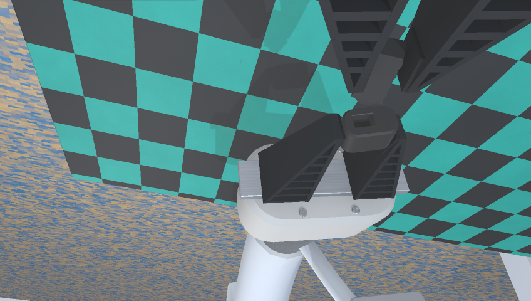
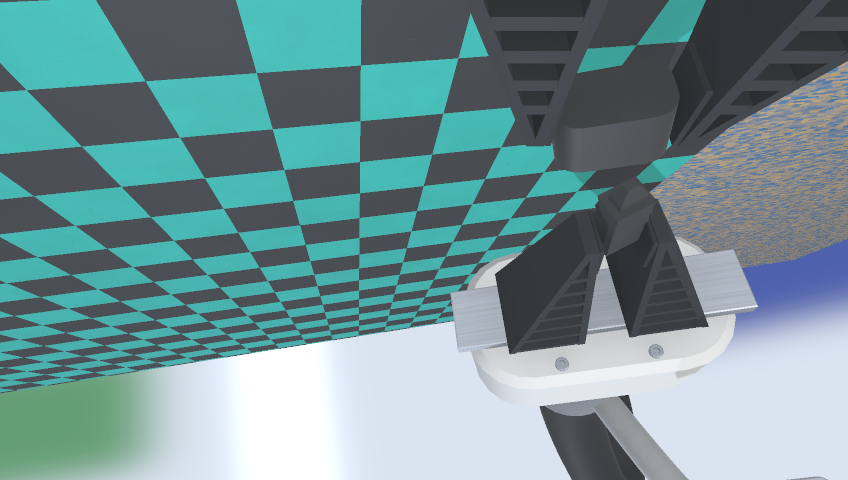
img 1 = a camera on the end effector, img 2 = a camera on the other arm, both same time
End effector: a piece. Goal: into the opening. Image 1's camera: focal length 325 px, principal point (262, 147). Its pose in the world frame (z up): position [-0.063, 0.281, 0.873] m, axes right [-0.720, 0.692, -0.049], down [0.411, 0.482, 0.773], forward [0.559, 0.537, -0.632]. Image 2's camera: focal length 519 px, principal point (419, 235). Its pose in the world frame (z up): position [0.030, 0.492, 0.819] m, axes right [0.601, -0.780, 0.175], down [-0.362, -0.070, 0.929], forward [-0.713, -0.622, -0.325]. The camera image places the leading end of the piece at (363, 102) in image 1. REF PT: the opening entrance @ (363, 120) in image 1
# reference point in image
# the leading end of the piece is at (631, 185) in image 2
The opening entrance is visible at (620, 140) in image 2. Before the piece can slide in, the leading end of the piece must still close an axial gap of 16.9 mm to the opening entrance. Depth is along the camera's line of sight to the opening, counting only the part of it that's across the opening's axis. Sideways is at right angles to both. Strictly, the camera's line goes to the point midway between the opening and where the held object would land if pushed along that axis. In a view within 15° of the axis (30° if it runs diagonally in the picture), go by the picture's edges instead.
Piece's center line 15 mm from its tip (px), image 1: (375, 76)
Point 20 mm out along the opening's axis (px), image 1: (374, 93)
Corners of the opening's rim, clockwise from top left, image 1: (352, 115), (372, 113), (375, 124), (355, 127)
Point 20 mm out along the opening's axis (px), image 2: (614, 188)
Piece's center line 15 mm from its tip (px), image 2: (621, 214)
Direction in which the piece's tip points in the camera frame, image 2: [-0.17, -0.45, -0.88]
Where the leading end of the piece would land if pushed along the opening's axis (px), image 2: (639, 143)
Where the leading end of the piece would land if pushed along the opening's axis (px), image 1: (356, 124)
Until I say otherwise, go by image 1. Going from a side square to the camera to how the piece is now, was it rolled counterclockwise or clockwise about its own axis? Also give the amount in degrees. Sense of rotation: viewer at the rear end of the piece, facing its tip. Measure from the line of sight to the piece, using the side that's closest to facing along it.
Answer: 7° counterclockwise
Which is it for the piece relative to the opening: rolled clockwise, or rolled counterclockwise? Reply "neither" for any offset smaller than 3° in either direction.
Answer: Clockwise
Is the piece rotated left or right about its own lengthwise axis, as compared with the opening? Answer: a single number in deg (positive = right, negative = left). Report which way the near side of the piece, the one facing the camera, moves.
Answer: -25
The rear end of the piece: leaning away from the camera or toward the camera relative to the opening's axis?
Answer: Away
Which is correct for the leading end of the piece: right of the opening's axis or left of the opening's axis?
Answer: Left
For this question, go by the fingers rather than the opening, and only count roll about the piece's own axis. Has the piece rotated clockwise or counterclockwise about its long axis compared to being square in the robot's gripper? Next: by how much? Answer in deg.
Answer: 20° clockwise
